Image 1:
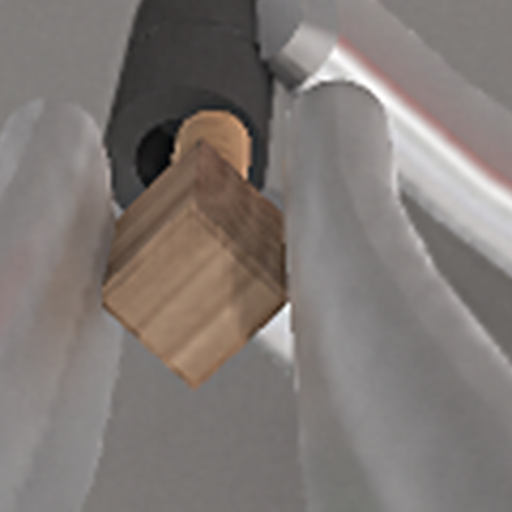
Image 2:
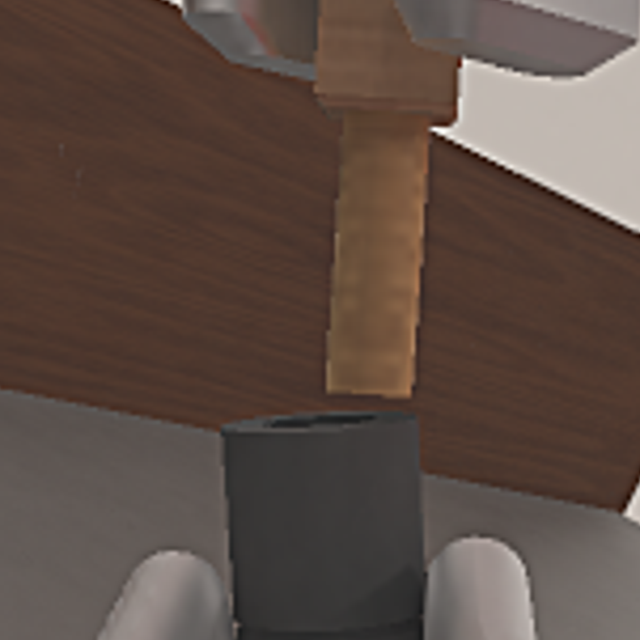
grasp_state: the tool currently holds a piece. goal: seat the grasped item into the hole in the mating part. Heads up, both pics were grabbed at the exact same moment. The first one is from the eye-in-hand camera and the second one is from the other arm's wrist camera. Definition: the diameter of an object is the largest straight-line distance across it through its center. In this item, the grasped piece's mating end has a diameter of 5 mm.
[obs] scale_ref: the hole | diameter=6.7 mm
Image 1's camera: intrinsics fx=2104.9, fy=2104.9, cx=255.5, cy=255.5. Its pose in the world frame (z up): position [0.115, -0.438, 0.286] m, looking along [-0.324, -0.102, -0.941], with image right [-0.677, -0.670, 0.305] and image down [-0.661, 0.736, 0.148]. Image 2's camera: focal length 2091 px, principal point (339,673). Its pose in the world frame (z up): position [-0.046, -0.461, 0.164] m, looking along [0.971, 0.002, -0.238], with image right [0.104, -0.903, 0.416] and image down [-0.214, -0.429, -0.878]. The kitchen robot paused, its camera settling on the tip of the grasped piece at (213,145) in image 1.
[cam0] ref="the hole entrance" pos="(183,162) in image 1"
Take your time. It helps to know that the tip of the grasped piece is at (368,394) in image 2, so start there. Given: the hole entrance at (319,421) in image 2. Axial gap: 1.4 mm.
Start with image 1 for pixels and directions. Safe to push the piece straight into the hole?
No. Tilt the piece's tail end 8.2° farther from the camera, pivoting on its tip. Shift the piece 1.8 mm left and 2.3 mm farther from the camera. Then slide it straight in.
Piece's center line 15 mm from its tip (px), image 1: (203,218)
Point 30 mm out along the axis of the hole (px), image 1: (144,396)
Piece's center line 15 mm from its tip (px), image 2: (386,129)
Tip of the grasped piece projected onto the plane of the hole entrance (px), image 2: (369,418)
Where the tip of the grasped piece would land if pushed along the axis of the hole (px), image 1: (214,136)
